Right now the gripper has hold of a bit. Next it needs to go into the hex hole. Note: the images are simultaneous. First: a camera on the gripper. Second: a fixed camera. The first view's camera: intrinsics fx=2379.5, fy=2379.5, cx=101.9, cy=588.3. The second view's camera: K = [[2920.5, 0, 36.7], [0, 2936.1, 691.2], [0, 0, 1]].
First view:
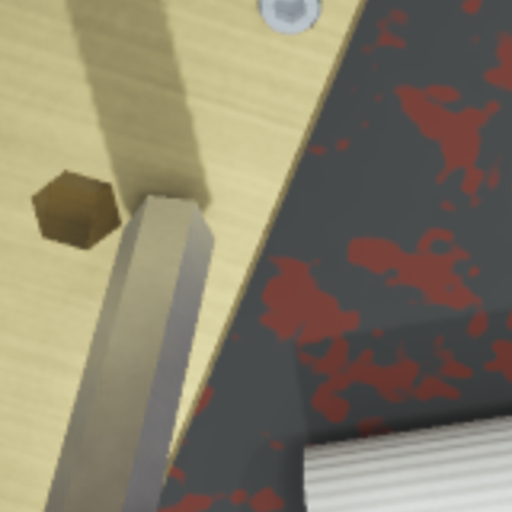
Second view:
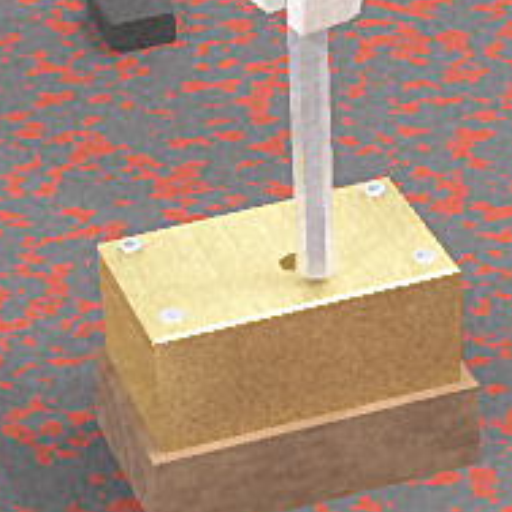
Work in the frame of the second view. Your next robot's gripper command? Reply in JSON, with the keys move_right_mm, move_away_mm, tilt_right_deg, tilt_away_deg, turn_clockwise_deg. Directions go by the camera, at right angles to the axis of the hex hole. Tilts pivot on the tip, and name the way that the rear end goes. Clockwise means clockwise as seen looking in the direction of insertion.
{"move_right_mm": -3.7, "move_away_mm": 6.5, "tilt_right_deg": 0, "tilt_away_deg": -6, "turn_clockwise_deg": 15}
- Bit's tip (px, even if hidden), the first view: (170, 231)
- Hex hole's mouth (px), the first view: (76, 211)
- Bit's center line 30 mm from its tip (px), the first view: (117, 439)
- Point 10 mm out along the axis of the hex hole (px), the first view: (66, 280)
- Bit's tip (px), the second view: (316, 272)
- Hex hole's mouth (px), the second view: (296, 262)
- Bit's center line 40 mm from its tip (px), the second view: (308, 77)
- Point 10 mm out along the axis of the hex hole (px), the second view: (294, 217)
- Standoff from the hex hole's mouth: 1.4 mm
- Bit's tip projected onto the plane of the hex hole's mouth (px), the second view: (316, 279)
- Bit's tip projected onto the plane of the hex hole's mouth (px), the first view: (170, 222)
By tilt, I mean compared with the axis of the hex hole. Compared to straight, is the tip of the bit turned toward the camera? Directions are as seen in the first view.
No
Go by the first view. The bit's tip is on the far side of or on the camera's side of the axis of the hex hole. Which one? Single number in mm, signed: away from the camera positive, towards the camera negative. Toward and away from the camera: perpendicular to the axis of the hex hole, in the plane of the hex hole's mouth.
0.0
